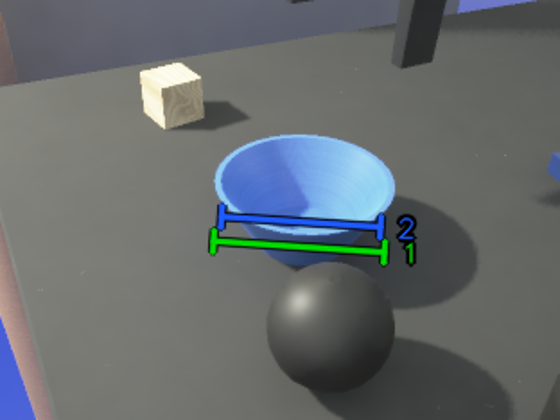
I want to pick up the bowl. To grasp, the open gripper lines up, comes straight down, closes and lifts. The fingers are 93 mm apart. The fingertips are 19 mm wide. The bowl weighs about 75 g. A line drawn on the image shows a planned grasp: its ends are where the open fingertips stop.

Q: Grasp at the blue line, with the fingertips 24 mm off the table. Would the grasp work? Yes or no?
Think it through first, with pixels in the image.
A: Open fingertips: [221, 216] and [380, 227]
Way in: a finger hits the bowl at [394, 195].
Answer: No
